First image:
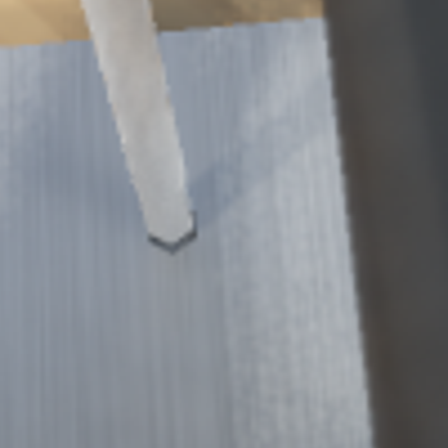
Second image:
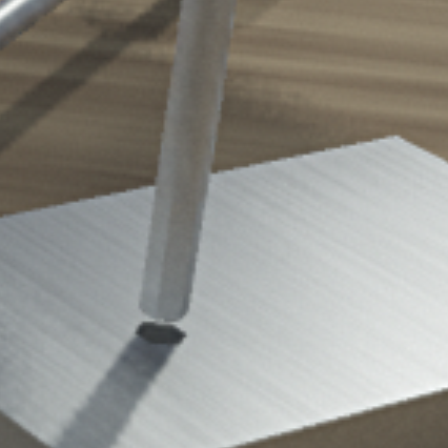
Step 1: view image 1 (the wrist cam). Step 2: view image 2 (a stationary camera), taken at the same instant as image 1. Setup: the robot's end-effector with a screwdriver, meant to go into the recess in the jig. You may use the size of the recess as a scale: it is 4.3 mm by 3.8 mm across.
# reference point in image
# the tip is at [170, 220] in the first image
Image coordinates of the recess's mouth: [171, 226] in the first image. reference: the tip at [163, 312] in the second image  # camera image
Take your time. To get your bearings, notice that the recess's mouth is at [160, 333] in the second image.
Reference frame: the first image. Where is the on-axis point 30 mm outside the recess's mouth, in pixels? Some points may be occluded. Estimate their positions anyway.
[135, 77]

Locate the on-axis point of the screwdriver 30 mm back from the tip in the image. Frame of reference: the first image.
[132, 67]

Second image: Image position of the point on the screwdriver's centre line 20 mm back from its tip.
[199, 69]

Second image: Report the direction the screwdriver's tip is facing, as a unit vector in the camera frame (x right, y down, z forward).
[-0.09, 0.90, 0.43]

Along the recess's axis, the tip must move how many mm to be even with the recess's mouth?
1.8 mm

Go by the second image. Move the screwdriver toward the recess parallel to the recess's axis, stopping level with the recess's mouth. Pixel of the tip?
[160, 333]

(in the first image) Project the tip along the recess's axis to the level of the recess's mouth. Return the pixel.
[171, 227]

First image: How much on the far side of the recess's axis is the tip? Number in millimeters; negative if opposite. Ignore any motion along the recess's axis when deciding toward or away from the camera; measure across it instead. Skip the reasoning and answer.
-0.1

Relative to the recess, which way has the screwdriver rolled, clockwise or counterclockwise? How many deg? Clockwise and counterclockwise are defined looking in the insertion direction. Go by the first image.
0°

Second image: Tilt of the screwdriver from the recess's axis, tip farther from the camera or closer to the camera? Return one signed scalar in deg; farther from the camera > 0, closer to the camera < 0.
0
